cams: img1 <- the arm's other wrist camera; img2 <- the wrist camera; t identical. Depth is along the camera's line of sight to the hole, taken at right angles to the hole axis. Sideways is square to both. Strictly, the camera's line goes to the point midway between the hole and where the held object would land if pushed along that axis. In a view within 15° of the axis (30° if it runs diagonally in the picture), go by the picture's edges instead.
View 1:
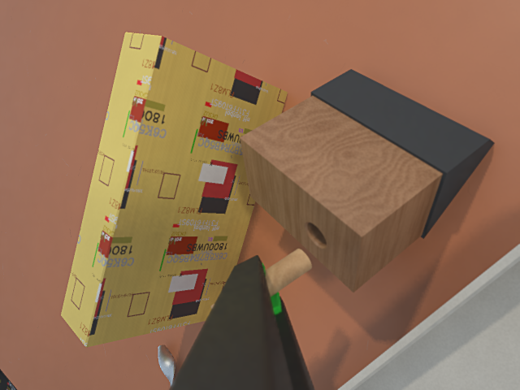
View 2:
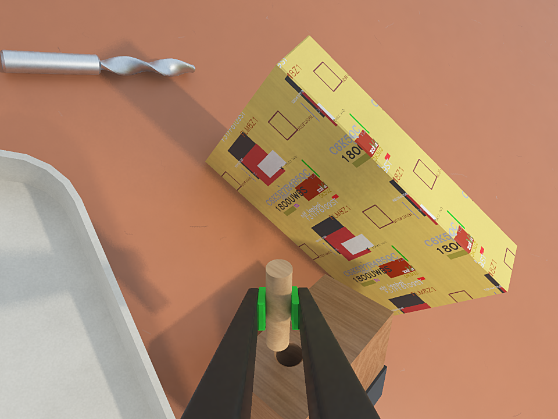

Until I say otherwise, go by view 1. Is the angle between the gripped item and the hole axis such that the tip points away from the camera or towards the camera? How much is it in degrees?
away, 1°

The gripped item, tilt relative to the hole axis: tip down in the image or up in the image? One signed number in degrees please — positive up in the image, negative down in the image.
-3

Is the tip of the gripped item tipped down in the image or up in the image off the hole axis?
down
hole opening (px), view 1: (315, 235)
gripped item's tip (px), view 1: (304, 259)
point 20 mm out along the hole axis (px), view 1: (272, 267)
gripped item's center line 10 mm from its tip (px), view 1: (281, 274)
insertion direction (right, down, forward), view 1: [0.79, -0.51, 0.34]
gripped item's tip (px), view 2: (277, 341)
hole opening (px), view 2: (289, 353)
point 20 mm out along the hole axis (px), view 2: (288, 317)
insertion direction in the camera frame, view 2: [0.04, 0.82, 0.57]
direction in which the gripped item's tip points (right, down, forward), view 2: [-0.02, 0.82, 0.58]
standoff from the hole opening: 8.7 mm
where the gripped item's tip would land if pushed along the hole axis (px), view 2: (278, 356)
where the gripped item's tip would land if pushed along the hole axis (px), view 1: (322, 245)

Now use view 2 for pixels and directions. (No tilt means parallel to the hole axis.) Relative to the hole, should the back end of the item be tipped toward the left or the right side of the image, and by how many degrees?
Toward the left side, 3 degrees

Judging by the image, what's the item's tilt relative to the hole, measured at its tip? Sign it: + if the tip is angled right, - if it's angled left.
-3°
